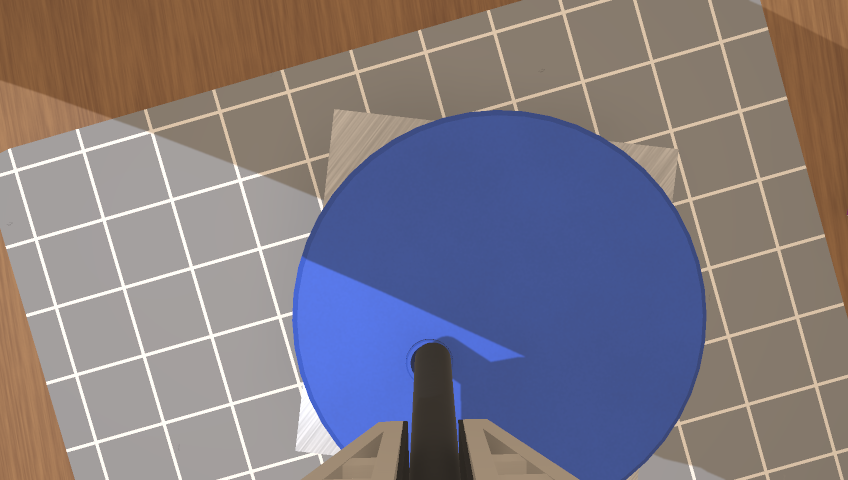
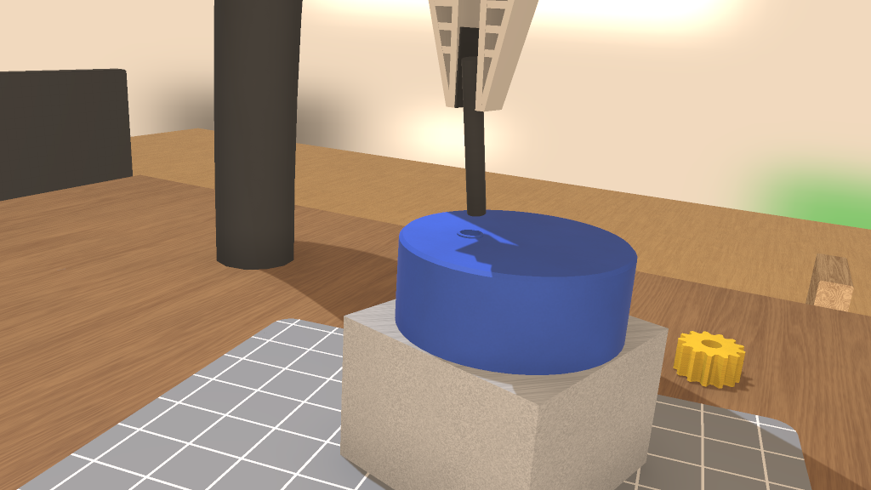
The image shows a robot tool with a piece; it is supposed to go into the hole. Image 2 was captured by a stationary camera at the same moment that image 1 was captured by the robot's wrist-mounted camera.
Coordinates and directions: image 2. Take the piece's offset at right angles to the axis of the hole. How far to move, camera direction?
1.9 mm toward the camera.
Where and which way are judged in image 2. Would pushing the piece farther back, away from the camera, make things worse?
Yes
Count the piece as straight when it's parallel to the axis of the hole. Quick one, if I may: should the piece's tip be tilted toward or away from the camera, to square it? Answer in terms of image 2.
Toward
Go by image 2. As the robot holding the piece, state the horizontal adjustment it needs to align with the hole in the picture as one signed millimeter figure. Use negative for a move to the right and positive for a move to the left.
+2.1 mm
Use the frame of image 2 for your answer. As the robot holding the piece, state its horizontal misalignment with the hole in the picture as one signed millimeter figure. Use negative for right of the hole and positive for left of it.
-2.1 mm
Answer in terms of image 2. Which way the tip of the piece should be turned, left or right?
It should be turned to the left.
